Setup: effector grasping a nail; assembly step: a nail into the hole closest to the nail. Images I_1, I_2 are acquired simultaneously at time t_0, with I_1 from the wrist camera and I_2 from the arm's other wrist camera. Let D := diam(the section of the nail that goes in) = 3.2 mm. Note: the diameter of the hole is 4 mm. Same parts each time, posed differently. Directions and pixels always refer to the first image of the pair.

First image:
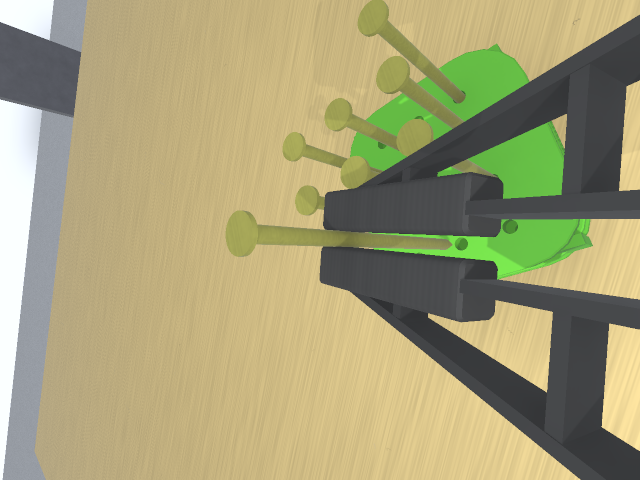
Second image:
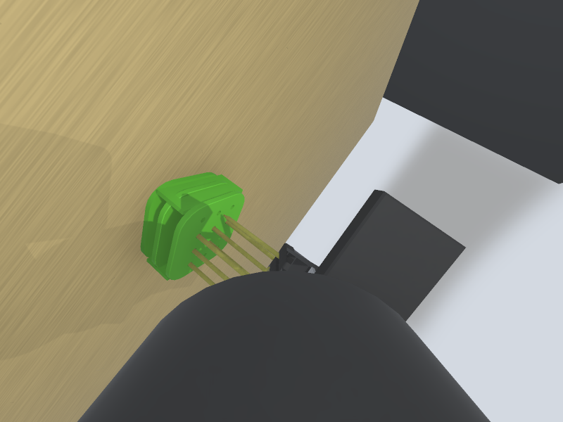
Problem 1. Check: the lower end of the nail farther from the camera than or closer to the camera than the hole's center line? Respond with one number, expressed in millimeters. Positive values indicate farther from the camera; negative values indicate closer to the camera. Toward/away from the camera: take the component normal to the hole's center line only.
2

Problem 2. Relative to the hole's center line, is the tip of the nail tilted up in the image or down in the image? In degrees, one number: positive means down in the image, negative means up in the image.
-1

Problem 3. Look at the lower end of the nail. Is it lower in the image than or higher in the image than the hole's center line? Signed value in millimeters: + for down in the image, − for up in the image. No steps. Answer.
0

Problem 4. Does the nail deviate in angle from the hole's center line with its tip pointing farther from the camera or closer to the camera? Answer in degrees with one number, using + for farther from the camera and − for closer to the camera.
-3
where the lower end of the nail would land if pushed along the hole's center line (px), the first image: [454, 245]
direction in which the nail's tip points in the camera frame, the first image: [0.68, 0.03, 0.73]

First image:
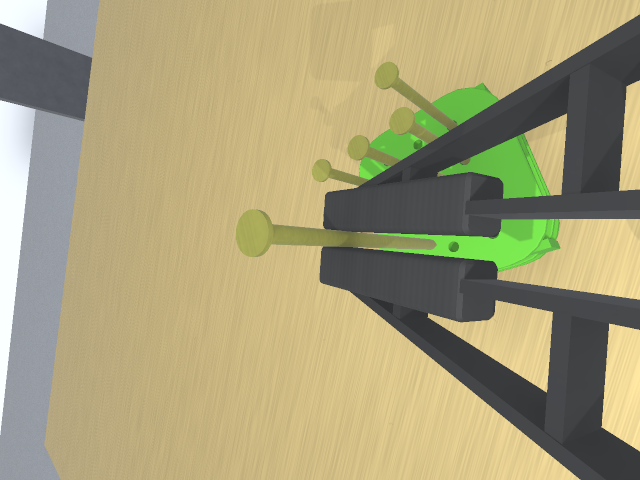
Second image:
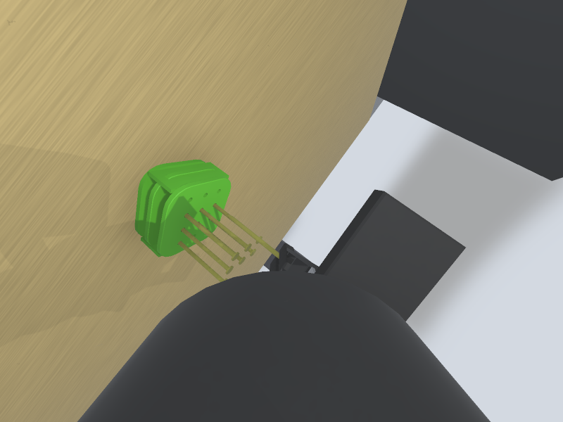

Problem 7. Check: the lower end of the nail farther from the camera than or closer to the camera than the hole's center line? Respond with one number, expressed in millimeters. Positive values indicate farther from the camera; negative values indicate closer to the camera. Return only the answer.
-4

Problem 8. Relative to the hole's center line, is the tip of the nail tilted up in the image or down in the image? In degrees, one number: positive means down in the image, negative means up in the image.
0

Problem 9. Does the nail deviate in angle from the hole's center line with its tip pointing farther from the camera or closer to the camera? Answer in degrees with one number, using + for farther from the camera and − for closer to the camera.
2
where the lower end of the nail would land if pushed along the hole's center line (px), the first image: [463, 246]
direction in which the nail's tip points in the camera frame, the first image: [0.61, 0.03, 0.79]
